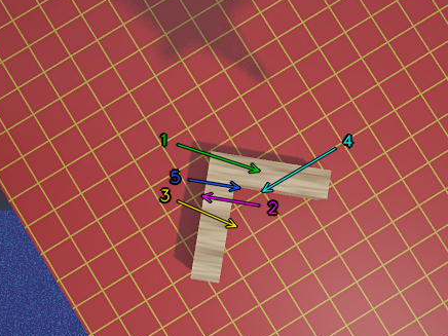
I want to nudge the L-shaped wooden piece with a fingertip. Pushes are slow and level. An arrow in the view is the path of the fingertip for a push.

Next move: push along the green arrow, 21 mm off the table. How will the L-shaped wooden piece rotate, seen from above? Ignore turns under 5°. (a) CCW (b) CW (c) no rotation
b
